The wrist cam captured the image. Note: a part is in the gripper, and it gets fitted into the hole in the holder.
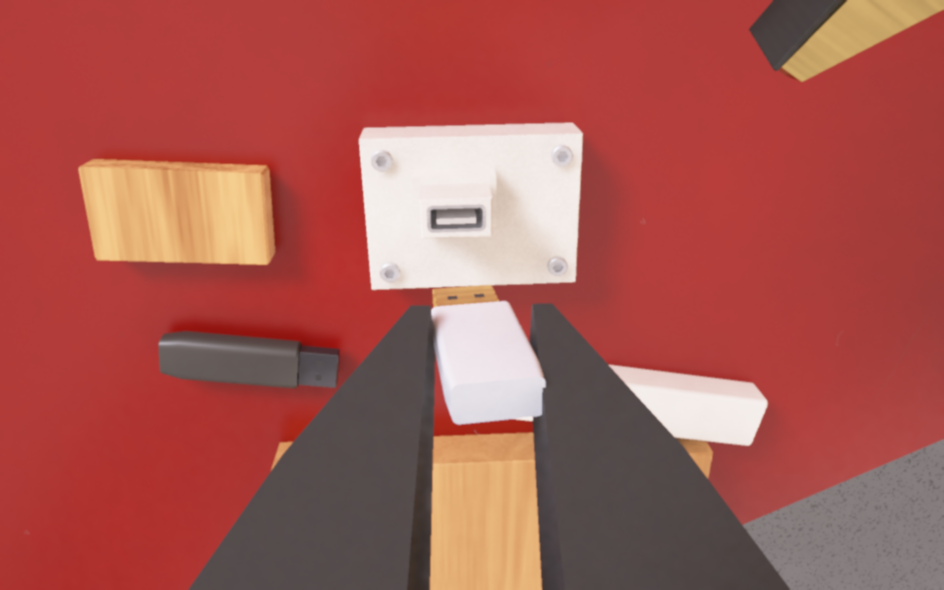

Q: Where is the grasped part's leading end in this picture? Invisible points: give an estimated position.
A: [462, 296]
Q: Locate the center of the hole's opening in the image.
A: [456, 218]
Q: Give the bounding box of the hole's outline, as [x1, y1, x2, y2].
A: [429, 207, 482, 229]
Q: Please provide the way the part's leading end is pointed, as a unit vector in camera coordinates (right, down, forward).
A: [-0.15, -0.36, 0.92]
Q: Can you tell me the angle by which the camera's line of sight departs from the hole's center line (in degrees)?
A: 19°
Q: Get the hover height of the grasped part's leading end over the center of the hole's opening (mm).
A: 32 mm
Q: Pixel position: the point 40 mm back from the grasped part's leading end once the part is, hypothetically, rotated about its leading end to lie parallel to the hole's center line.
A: [473, 409]
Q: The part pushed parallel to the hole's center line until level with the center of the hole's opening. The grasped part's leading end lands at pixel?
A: [456, 240]
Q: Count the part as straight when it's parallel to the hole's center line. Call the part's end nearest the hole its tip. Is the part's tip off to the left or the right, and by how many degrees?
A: The left, 5°
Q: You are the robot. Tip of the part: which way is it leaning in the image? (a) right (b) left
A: b
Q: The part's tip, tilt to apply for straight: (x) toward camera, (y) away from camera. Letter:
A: x
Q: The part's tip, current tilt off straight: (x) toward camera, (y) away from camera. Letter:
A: y
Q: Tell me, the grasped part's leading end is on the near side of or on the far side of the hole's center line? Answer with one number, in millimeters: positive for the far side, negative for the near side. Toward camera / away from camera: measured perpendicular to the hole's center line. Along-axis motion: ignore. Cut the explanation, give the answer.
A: 6
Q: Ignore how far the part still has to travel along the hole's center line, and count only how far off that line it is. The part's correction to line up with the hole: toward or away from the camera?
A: Toward
